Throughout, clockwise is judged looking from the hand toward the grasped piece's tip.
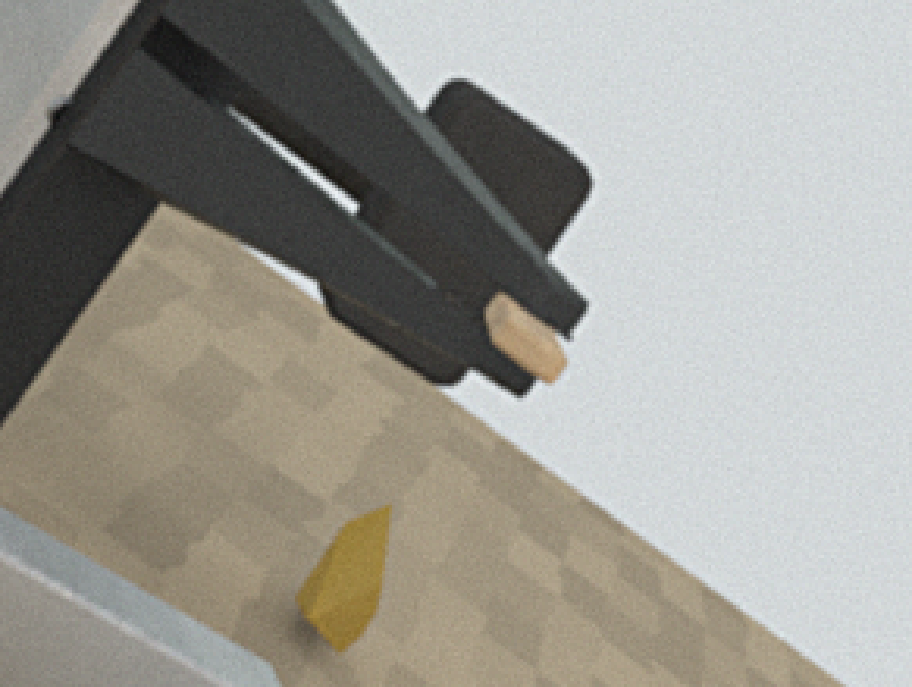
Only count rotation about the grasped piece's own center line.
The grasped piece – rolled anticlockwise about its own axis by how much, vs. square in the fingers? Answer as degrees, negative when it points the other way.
+2
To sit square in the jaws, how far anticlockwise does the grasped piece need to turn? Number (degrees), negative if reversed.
-2
